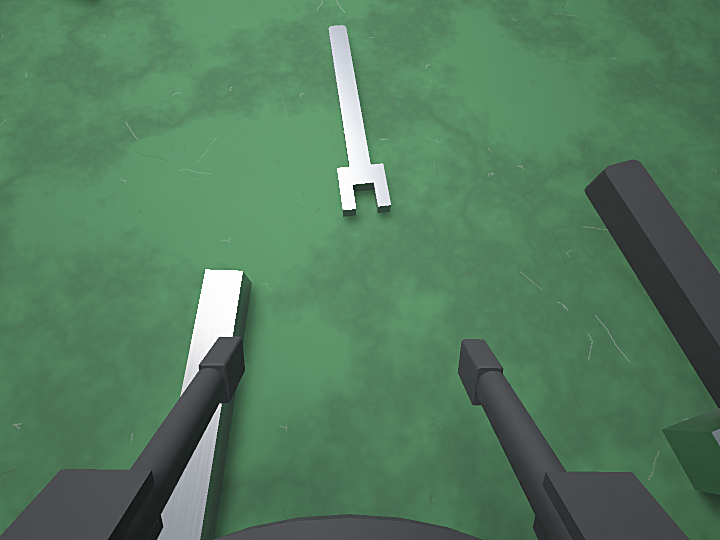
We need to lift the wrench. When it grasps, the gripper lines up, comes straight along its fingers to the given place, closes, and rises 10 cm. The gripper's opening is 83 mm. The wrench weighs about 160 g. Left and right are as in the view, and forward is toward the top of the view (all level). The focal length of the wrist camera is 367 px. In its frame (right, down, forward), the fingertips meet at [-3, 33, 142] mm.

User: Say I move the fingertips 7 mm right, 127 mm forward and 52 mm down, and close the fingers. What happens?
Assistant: It's held firmly, and lifts cleanly.
